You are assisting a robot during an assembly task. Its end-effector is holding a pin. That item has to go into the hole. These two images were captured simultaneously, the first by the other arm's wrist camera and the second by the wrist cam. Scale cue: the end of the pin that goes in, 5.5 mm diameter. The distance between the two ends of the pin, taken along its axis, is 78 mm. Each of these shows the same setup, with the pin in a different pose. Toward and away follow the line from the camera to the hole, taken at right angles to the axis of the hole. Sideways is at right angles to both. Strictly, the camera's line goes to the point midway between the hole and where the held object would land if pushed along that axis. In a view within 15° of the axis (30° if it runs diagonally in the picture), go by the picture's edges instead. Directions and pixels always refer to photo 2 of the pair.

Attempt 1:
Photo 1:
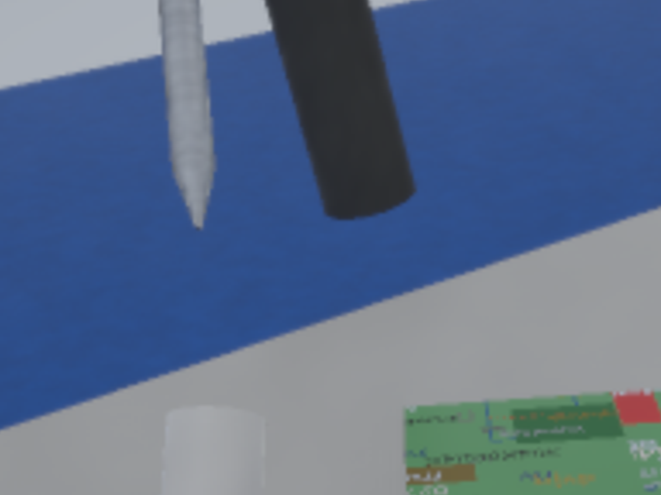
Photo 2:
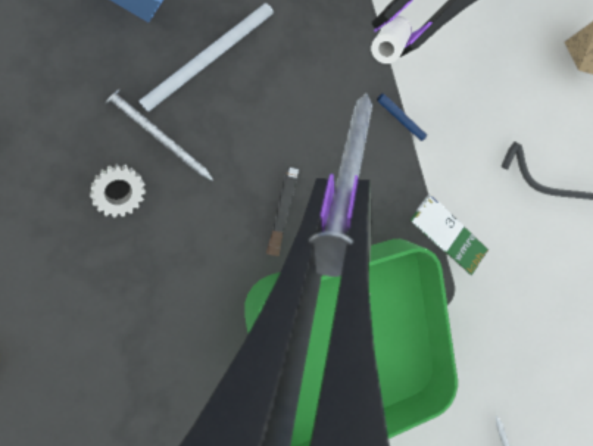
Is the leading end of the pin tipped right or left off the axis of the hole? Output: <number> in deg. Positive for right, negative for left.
-8

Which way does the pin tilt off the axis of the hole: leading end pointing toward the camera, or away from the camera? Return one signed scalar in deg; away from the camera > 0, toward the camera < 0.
-3

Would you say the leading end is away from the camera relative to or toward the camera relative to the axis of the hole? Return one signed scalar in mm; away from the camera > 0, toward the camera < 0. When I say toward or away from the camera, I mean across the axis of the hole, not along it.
8.6

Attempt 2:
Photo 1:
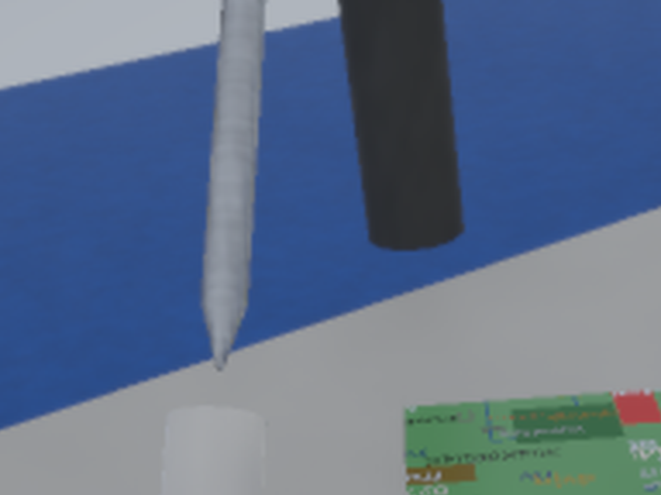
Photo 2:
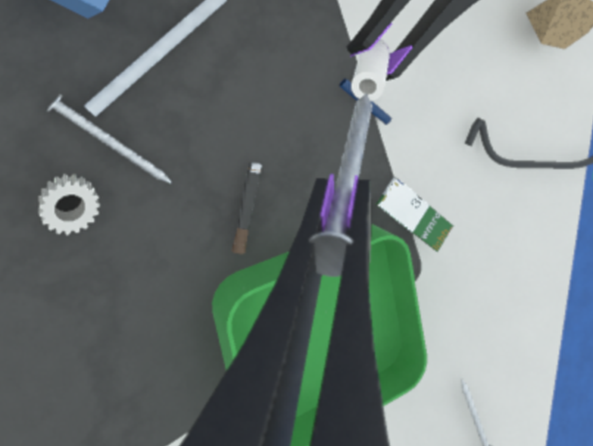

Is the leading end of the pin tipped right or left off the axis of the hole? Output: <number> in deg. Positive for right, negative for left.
0

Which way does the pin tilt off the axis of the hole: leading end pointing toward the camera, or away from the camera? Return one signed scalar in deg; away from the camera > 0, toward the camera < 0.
0

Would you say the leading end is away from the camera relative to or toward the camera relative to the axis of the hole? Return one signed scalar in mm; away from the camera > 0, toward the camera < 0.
0.0

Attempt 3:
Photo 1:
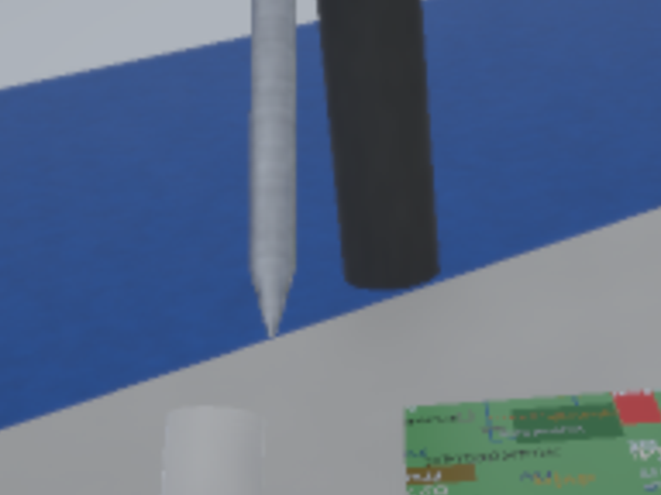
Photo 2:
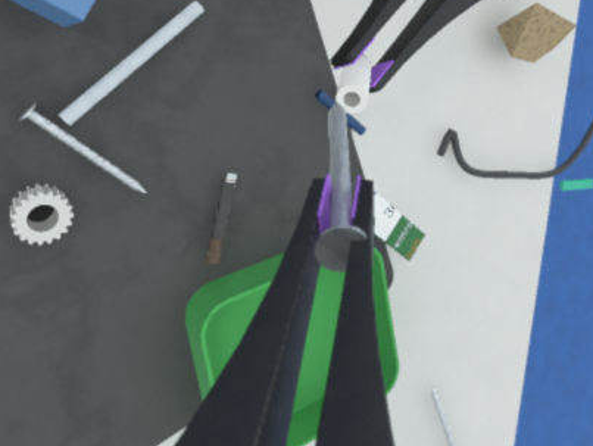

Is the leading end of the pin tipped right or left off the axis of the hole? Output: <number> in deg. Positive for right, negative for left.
-6

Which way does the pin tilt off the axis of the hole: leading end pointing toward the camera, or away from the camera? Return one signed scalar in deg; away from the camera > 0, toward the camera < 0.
4

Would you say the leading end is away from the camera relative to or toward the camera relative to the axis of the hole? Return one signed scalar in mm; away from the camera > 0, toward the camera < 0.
-3.0
